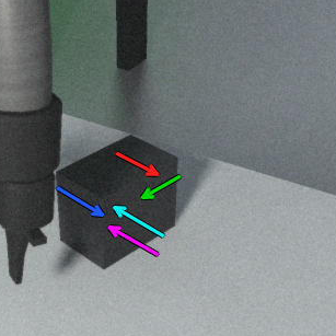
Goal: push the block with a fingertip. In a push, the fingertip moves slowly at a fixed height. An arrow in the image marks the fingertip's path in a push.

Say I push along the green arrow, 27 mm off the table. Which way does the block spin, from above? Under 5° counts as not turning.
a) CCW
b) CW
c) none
c
